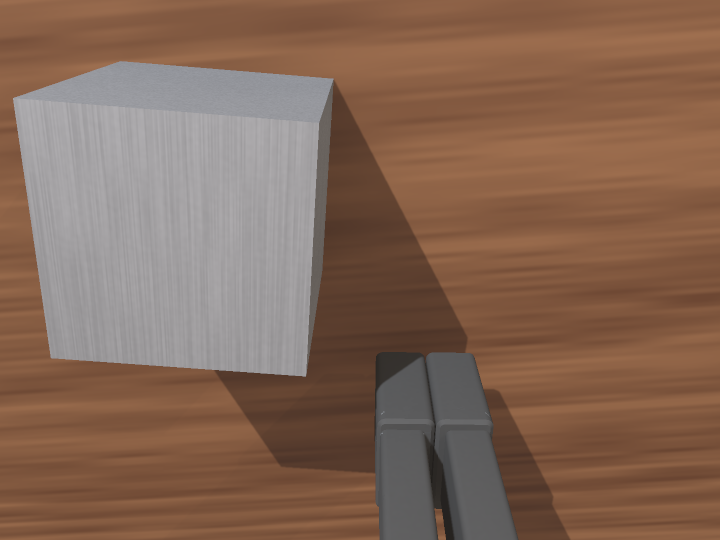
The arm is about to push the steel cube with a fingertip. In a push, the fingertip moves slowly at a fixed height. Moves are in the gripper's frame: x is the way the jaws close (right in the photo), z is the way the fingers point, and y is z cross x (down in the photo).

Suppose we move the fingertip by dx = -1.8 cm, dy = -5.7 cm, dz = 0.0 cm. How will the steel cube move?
It slides, and turns counterclockwise by about 20° (seen from above).

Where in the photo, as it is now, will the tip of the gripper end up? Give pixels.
(304, 34)

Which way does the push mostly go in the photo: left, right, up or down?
up

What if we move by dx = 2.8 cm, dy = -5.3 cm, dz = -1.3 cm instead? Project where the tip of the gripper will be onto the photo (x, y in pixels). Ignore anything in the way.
(696, 81)
